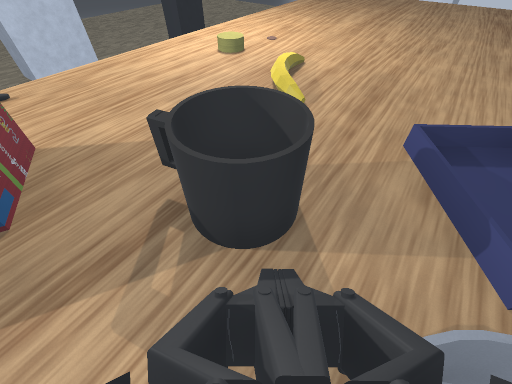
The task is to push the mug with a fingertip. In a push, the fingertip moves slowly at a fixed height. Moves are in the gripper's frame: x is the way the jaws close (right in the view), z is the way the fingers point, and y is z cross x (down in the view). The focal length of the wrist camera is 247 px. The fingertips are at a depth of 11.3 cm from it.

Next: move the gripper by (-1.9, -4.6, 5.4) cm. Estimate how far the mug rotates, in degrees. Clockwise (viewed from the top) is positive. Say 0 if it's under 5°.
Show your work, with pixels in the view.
The push goes from (277, 292) to (241, 183).
In the view, it goes mostly up.
The center of mass is at (236, 171). Projected to the push's height, it's at (235, 163).
The push's line passes through the center of mass.
Pushing up, through the center of mass, slides it with almost no turn.
Answer: 0
